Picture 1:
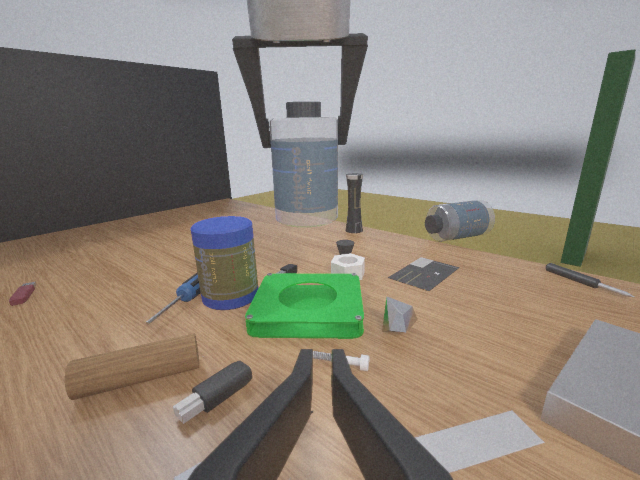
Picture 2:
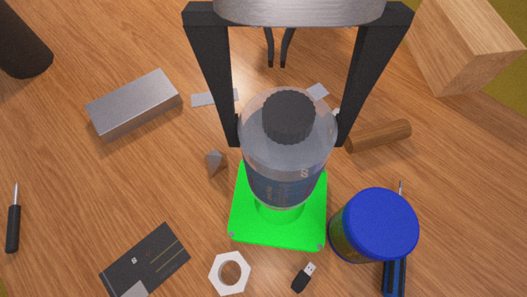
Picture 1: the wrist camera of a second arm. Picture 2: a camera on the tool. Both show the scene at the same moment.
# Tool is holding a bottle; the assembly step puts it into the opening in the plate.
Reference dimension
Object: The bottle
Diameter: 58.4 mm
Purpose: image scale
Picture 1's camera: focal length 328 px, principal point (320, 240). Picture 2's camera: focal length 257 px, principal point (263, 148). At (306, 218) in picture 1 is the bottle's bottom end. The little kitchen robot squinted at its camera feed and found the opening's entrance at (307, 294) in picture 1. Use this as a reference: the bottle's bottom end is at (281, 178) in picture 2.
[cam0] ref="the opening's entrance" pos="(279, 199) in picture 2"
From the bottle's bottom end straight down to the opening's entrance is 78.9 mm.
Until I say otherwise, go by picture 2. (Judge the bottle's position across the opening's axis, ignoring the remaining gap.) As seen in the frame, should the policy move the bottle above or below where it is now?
Above
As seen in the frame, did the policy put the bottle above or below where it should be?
Below
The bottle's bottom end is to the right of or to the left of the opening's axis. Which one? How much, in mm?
left, 2 mm
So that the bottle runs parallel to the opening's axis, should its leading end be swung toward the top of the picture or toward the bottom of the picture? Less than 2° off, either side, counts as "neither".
neither
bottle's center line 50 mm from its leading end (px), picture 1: (305, 164)
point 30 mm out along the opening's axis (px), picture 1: (306, 267)
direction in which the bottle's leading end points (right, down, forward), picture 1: [0.01, 0.94, 0.35]
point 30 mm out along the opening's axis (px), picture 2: (281, 191)
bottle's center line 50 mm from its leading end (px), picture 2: (284, 153)
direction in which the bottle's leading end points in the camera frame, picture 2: [0.02, 0.46, 0.89]
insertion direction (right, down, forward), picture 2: [0.01, 0.44, 0.90]
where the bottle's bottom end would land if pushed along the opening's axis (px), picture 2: (277, 201)
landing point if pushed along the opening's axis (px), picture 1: (309, 293)
